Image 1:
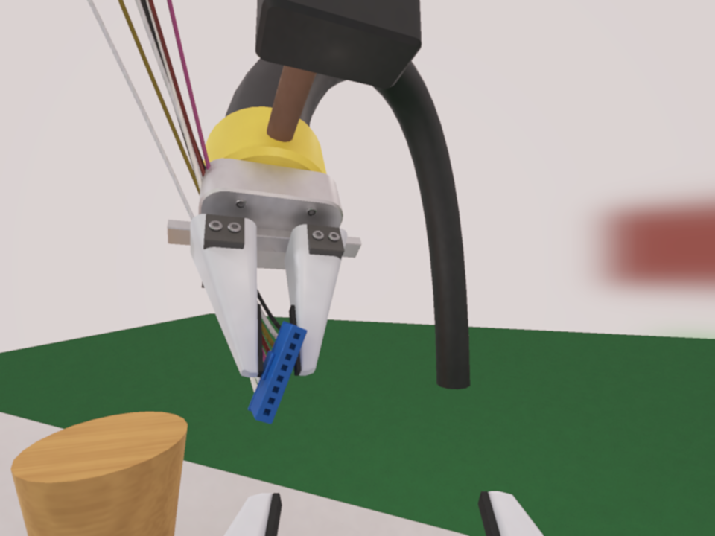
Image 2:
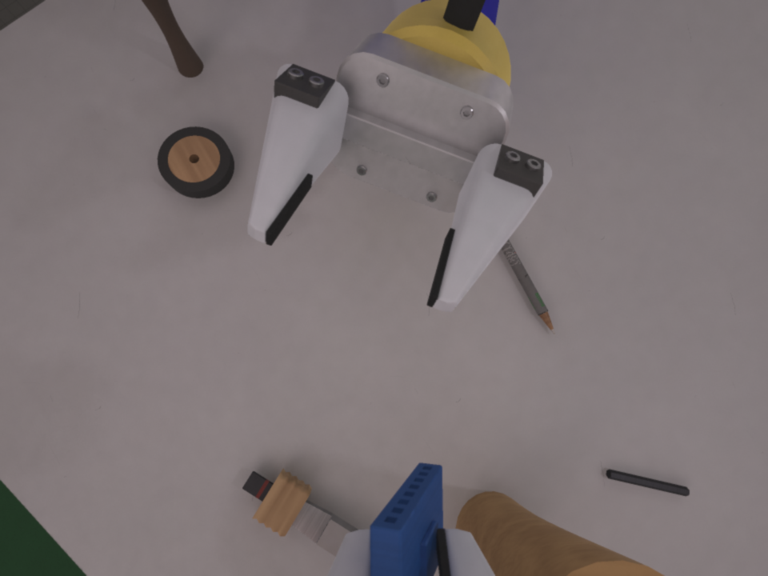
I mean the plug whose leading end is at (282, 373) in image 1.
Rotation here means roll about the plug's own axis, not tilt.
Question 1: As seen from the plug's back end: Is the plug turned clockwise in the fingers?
No
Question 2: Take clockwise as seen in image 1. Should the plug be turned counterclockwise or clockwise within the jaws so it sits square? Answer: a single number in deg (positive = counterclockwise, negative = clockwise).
19.9
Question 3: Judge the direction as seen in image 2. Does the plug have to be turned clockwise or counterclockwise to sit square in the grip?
Counterclockwise
